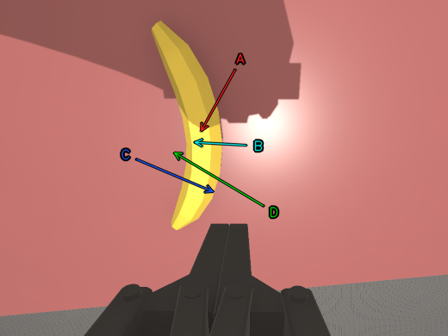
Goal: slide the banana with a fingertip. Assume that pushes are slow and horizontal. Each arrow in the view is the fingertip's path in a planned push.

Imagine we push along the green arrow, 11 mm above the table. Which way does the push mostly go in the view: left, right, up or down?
left

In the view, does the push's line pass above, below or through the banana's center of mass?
Below it

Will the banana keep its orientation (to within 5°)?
No
